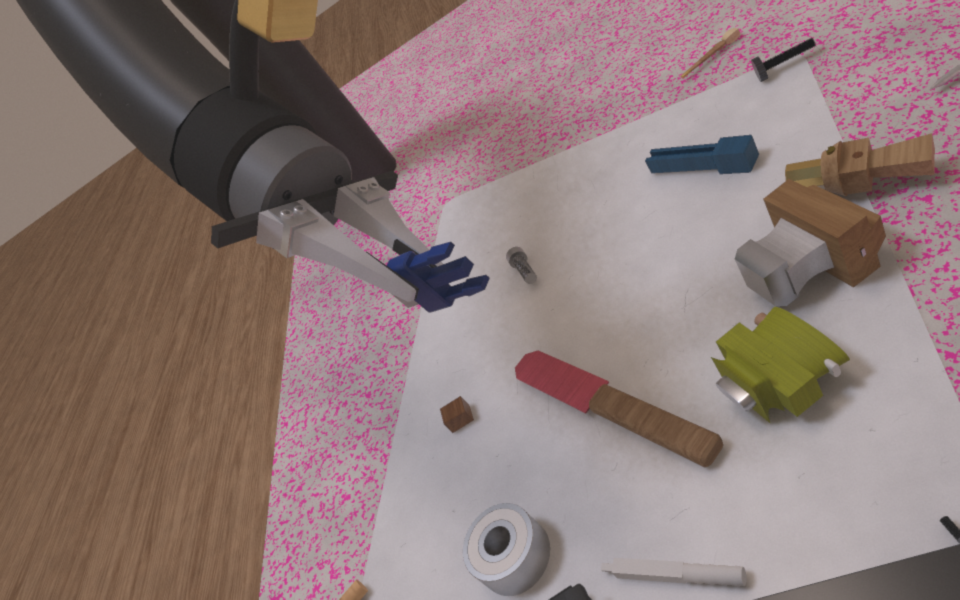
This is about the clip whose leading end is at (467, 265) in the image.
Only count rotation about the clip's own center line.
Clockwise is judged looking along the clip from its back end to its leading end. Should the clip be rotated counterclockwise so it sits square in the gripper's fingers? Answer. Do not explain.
yes

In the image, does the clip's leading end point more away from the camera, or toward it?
toward
